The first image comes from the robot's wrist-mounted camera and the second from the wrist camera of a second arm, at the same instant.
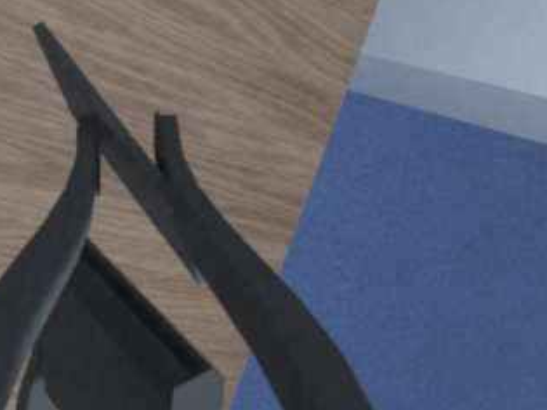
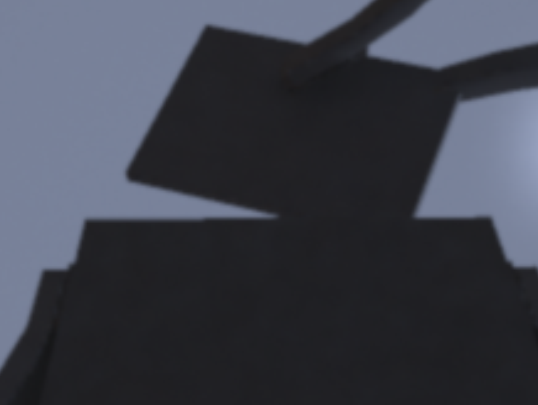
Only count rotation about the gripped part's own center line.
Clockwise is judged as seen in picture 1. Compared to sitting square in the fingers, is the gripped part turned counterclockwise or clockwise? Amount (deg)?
32° counterclockwise
